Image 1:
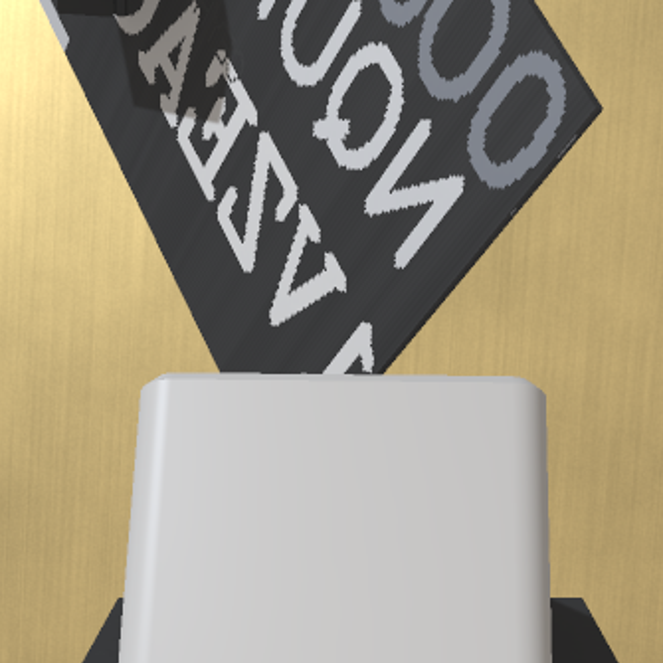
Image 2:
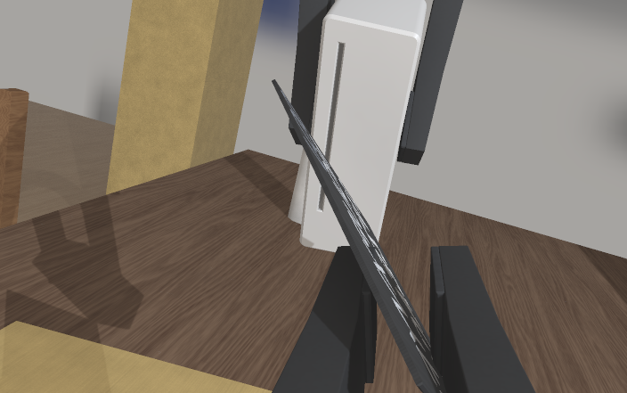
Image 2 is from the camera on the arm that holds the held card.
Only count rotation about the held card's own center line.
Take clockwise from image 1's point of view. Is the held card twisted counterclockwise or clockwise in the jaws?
clockwise

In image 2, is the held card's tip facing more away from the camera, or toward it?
away

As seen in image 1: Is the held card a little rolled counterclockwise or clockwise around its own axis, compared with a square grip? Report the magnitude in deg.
clockwise, 22°
